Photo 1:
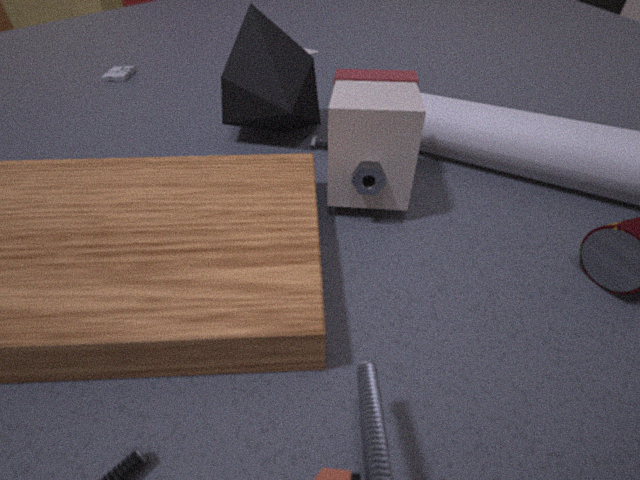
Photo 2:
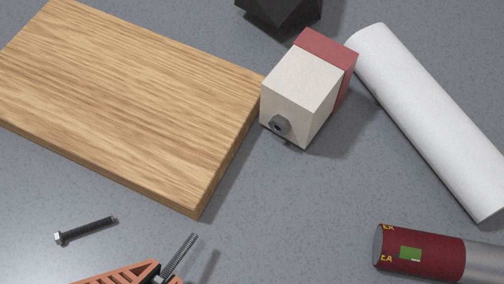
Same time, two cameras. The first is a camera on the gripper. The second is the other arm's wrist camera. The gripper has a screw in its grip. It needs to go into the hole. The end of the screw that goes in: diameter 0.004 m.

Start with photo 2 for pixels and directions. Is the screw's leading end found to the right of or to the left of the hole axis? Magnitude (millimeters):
0 mm
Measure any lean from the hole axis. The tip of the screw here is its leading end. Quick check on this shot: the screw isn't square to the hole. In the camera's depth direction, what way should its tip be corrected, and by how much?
Toward the camera, 15.5°
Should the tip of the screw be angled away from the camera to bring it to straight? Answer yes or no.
no
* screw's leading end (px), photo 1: (366, 368)
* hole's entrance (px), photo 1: (368, 182)
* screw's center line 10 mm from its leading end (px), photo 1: (371, 413)
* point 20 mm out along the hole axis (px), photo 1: (368, 216)
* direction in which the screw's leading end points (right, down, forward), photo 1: [0.04, -0.42, 0.91]
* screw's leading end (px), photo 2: (195, 234)
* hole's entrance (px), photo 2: (277, 128)
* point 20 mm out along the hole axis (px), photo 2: (255, 156)
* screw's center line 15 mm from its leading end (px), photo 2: (176, 259)
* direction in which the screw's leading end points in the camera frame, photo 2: [0.49, -0.61, 0.63]
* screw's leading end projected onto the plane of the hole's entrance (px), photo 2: (277, 128)
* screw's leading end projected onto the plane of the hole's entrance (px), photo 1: (368, 182)
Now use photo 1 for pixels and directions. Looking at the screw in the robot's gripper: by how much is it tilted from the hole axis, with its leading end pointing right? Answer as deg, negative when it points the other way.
-5.2
